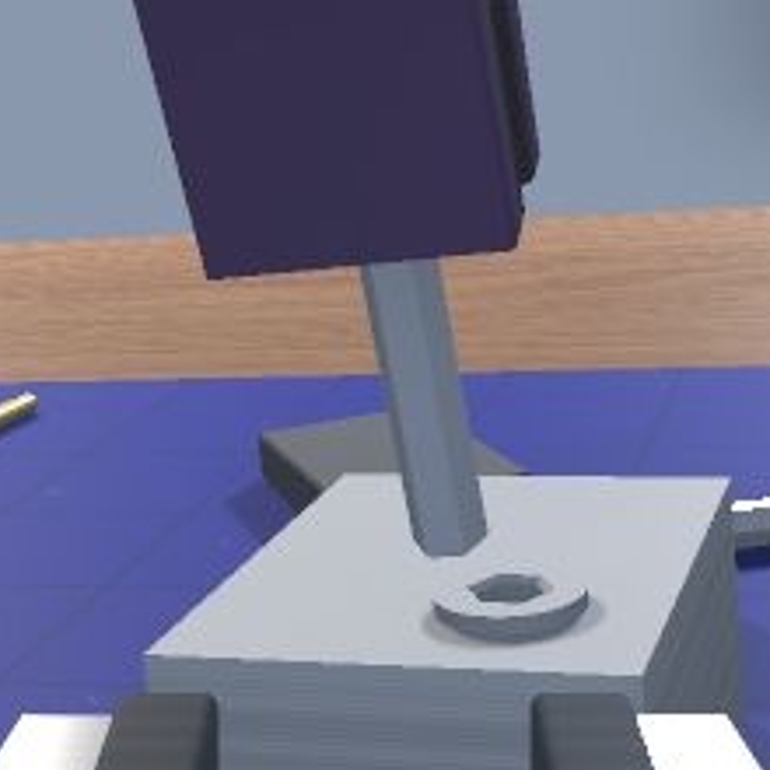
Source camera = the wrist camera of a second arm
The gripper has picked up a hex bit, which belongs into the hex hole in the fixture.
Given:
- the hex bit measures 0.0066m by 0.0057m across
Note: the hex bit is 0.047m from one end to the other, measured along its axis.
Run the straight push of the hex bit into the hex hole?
Not yet. Swing the hex bit's upper end 5° right and 13° farther from the camera, pivoting on its tip. Turn it 7° clockwise, as seen from its upper end. Shift the hex bit 4.8 mm right and 11.3 mm farther from the camera. Then push it straight in.
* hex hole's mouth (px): (509, 588)
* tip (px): (451, 541)
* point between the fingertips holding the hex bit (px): (380, 213)
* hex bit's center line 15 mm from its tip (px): (422, 386)
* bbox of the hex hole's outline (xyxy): [474, 576, 545, 600]
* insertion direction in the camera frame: [0.09, 0.98, 0.16]
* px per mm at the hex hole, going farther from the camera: 3.8
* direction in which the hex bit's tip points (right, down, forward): [0.18, 0.91, 0.37]

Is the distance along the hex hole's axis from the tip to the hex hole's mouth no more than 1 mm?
no
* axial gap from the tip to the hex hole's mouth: 8.7 mm
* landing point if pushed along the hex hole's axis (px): (459, 637)
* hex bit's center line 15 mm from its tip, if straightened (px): (437, 370)
